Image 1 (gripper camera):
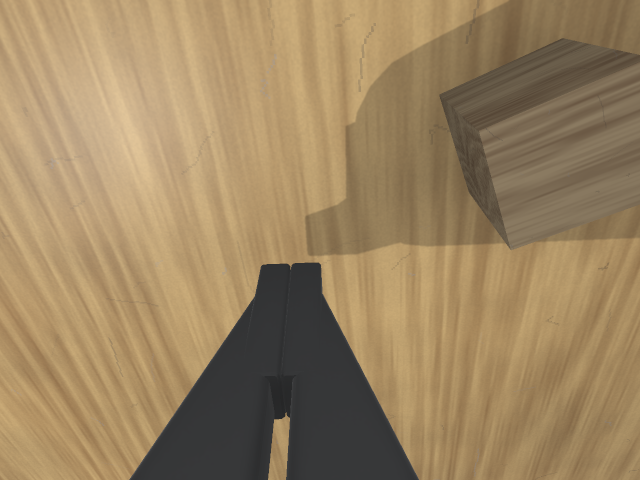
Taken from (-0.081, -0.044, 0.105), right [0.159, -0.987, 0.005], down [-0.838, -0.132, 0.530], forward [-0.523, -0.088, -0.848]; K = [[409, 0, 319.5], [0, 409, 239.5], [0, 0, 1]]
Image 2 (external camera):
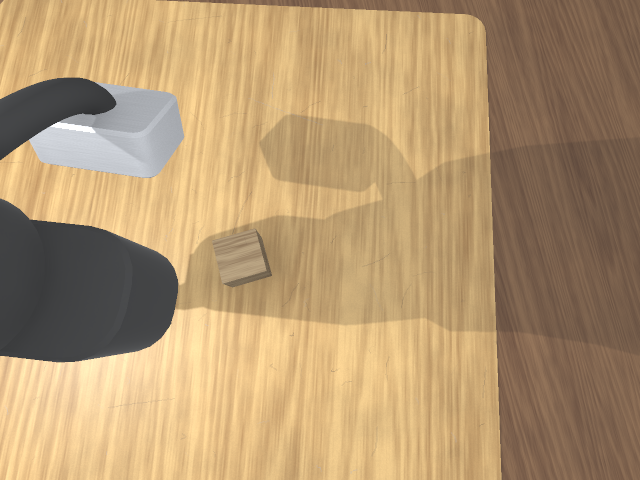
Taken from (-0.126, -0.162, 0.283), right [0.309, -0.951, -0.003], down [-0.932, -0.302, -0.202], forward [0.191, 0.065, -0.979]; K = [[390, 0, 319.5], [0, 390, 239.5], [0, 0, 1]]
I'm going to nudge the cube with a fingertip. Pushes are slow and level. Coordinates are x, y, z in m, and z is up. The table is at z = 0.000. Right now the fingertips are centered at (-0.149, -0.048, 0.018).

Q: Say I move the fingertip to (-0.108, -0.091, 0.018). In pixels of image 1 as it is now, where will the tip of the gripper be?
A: (506, 166)

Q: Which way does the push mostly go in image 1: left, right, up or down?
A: right

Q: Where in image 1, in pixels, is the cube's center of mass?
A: (537, 141)

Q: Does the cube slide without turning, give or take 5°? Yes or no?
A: Yes

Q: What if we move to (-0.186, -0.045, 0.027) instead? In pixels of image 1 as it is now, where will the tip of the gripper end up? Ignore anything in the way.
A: (265, 399)

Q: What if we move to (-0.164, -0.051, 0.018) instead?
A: (297, 325)
